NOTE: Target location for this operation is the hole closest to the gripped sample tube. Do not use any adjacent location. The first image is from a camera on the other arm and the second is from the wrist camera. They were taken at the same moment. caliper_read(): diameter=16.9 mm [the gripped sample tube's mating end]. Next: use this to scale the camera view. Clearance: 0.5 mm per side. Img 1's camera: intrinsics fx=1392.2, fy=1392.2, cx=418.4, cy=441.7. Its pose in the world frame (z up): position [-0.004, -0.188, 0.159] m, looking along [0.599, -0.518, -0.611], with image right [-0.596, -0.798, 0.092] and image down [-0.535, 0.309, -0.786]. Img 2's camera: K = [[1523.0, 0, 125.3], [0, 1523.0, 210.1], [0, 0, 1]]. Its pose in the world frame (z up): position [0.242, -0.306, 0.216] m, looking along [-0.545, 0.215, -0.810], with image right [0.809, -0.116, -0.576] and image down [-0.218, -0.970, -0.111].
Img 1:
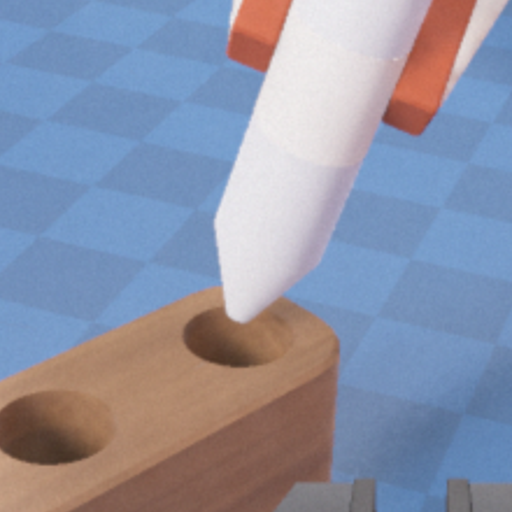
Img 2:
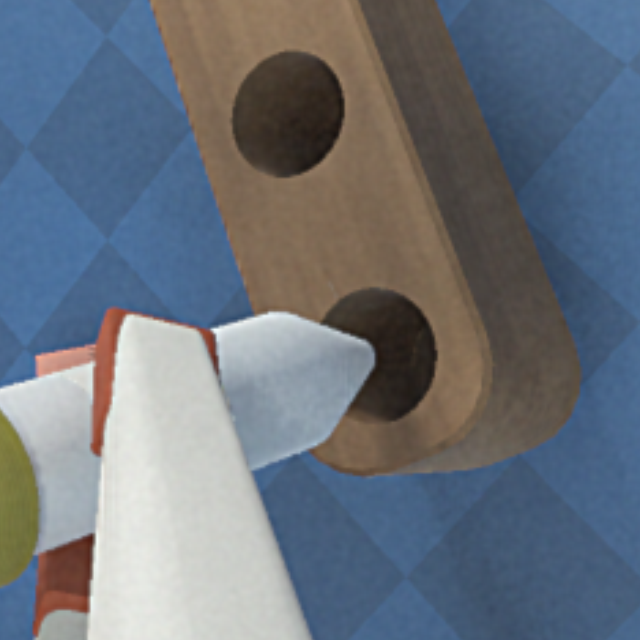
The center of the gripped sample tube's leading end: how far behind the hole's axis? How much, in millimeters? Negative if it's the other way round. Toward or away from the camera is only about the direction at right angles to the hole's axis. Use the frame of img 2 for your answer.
-0.3
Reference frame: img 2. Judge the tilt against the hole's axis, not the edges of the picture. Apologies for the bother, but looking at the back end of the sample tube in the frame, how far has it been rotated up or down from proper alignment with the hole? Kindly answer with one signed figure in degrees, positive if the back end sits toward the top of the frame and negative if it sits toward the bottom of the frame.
-14.0°
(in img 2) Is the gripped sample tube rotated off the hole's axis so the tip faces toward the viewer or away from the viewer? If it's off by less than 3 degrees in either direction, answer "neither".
Toward
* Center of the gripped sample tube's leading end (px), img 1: (239, 313)
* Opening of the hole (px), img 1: (238, 335)
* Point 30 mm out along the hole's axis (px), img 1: (241, 164)
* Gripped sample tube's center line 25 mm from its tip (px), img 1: (289, 185)
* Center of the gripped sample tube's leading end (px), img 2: (361, 356)
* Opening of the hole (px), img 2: (373, 355)
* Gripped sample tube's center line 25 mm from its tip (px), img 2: (233, 398)
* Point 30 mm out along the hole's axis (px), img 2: (257, 346)
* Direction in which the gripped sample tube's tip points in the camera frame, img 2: [0.70, -0.13, 0.70]
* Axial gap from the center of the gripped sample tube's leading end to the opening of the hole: 4.0 mm
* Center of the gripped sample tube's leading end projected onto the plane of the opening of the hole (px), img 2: (375, 357)
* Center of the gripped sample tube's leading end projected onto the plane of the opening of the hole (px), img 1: (239, 334)
